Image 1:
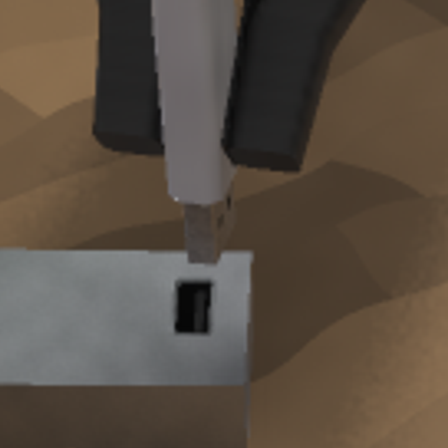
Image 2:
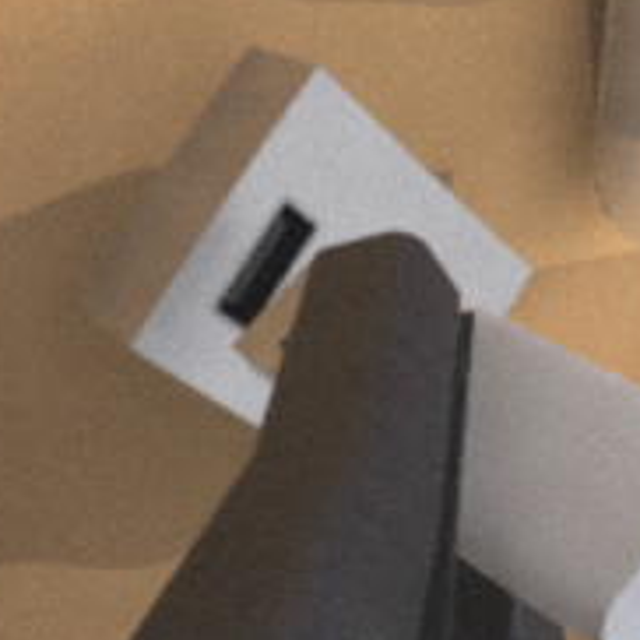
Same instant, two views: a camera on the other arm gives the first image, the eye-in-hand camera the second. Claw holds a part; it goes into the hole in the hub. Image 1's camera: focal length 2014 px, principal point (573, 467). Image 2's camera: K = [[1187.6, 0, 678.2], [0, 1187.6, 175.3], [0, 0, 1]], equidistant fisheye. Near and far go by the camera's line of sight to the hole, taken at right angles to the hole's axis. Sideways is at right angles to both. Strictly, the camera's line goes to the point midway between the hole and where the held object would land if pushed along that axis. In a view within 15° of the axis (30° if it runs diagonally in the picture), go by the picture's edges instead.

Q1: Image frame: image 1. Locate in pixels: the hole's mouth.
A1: (193, 306)

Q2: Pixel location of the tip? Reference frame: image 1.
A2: (212, 242)

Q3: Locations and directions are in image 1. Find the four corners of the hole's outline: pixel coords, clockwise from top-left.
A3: (179, 281), (212, 281), (208, 333), (174, 332)

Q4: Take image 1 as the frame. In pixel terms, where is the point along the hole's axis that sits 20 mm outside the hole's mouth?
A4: (186, 200)

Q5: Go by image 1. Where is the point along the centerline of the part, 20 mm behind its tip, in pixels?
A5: (203, 128)

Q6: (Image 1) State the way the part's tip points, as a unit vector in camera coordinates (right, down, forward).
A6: [-0.06, 0.75, 0.66]

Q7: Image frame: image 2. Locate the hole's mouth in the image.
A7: (267, 267)

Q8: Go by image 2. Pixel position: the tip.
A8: (288, 310)

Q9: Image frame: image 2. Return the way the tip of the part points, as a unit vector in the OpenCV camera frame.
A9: [-0.76, -0.27, 0.59]

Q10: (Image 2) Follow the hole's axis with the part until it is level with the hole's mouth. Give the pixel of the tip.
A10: (230, 275)

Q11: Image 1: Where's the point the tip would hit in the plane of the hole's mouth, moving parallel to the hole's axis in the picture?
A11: (214, 295)

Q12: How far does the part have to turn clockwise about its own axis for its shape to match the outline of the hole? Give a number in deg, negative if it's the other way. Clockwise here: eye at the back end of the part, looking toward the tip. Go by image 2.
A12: -11

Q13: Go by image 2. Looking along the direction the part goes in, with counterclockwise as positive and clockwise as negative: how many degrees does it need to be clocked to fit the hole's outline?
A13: 11°

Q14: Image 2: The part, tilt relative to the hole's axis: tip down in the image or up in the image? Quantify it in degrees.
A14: 2 degrees up

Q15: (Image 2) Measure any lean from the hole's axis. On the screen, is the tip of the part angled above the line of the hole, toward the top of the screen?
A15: Yes

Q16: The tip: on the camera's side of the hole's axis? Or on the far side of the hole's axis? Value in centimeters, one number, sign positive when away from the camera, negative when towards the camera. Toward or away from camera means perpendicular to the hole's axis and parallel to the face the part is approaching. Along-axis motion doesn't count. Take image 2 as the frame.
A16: -0.3

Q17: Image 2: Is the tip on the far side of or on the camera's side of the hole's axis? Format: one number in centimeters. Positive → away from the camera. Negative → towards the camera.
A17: -0.3

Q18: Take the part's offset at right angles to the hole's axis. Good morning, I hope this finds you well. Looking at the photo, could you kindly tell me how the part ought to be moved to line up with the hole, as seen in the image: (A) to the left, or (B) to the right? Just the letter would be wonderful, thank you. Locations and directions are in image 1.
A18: A

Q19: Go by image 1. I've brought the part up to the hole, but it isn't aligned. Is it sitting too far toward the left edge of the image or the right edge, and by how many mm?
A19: The right edge, 3 mm
